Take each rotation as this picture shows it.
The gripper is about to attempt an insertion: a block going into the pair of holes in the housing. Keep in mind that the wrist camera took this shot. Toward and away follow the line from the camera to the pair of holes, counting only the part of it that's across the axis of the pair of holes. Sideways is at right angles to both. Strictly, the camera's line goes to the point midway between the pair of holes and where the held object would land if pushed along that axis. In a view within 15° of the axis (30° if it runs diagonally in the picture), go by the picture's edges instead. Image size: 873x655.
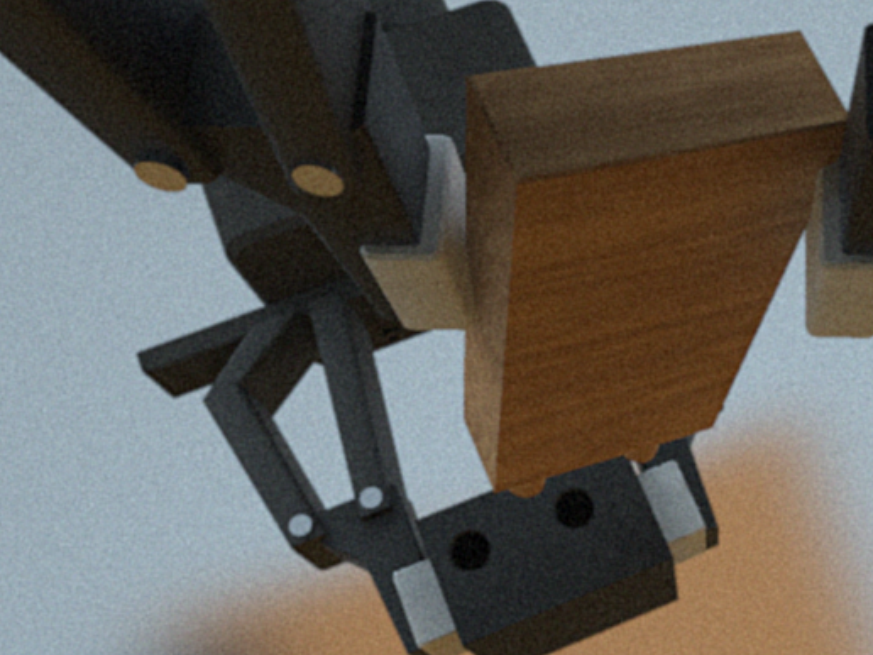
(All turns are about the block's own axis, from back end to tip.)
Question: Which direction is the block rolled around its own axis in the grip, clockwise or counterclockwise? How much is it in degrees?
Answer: counterclockwise, 26°
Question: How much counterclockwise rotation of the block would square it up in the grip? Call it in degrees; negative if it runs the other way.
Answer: -26
